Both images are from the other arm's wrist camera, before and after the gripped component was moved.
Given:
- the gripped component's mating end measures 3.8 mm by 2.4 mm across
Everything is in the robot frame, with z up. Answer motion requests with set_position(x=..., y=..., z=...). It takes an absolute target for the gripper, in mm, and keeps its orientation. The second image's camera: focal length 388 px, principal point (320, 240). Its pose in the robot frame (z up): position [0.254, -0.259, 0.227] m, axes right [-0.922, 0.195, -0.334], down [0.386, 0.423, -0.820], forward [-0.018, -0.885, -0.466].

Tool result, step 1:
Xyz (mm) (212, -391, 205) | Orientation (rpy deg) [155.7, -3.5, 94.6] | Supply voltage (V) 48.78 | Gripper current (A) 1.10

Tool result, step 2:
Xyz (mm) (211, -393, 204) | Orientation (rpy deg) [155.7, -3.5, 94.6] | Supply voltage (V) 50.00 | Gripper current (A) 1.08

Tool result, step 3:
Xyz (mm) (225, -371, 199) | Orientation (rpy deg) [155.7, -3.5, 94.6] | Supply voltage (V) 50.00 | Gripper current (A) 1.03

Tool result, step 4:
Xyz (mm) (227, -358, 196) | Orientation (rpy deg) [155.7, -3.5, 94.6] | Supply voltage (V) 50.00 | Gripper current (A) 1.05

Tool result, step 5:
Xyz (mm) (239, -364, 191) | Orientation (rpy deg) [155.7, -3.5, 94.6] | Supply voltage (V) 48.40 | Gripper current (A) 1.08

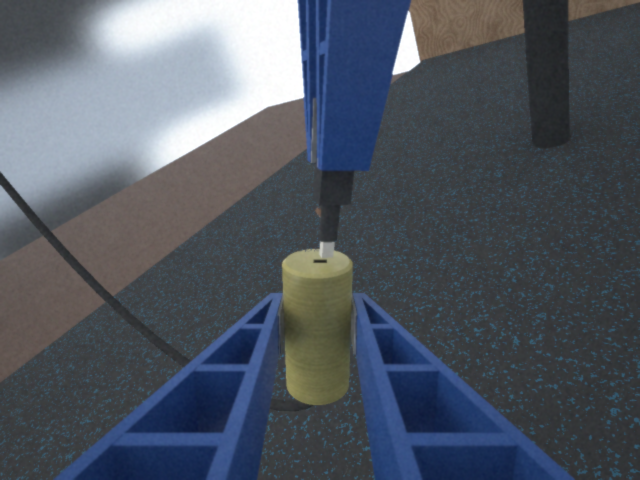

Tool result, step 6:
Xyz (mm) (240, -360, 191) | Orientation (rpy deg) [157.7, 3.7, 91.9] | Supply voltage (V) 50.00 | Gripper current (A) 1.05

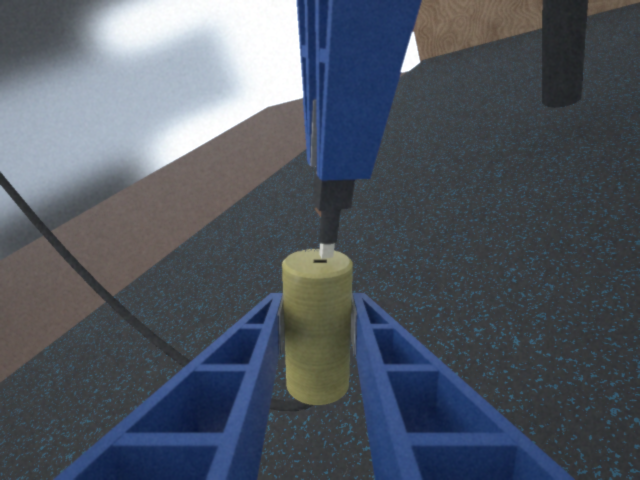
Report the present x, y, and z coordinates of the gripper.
(240, -360, 191)

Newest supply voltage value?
50.00 V
